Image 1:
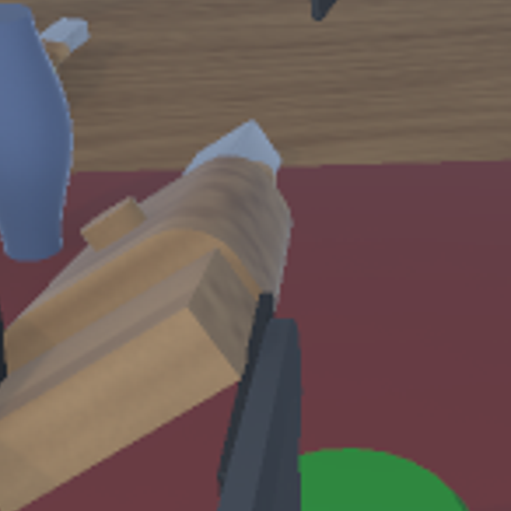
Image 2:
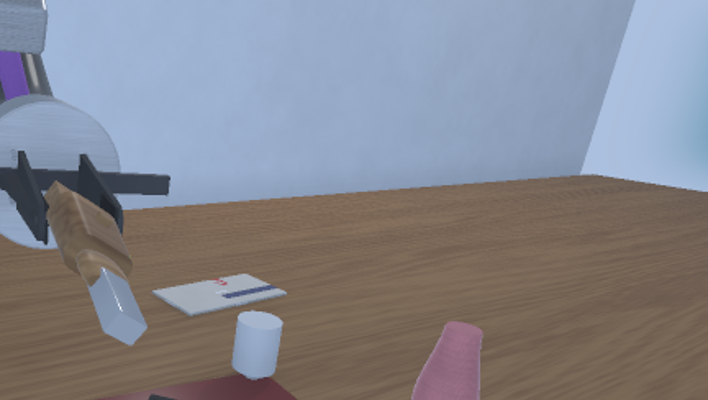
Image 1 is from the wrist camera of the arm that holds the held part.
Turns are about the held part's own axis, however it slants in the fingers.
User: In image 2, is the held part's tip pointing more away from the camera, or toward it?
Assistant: toward
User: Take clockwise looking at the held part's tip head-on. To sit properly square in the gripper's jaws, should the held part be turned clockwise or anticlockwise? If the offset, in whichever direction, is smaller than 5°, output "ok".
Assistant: anticlockwise
